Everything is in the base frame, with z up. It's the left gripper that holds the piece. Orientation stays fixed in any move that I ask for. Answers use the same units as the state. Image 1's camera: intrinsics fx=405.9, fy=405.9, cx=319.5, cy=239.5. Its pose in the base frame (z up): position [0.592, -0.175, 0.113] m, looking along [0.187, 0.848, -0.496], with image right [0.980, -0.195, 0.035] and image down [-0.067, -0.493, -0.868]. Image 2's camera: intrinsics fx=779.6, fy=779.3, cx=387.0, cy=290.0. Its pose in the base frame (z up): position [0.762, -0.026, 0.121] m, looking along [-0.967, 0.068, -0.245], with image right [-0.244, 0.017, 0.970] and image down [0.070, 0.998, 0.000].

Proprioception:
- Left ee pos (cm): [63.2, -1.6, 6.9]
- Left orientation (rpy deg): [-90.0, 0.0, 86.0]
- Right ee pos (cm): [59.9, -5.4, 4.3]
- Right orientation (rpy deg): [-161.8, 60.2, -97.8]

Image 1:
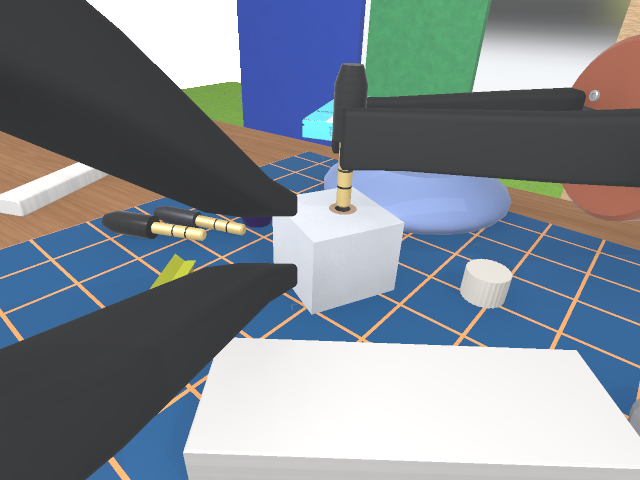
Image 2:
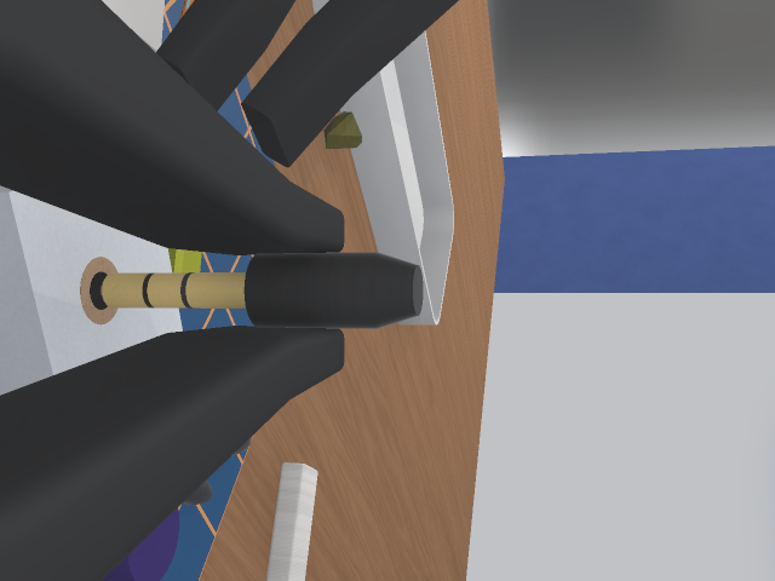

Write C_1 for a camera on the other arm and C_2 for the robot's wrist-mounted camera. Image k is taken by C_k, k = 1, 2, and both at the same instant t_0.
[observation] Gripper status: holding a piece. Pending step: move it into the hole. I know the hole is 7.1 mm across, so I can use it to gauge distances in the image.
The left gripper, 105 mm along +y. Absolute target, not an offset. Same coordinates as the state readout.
[63.2, 8.9, 6.9]
